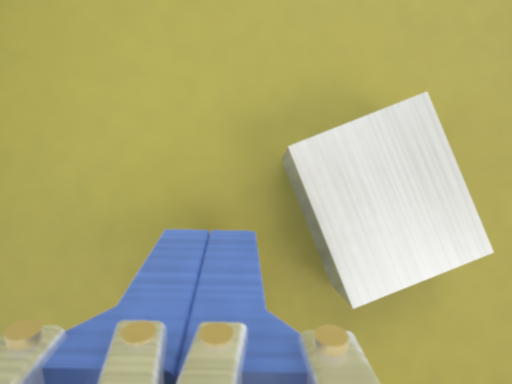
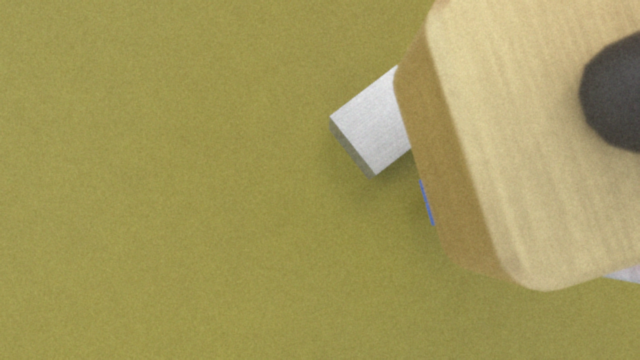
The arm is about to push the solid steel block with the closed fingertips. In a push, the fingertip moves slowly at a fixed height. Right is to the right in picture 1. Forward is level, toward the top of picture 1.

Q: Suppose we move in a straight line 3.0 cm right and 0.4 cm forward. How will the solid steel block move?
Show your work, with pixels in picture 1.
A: The push goes from (210, 268) to (345, 252).
In picture 1, it goes mostly right.
The center of mass is at (374, 200).
The push's line passes below the center of mass.
Pushing right, below the center of mass, turns it counterclockwise.
Answer: It slides, and turns counterclockwise by about 15° (seen from above).
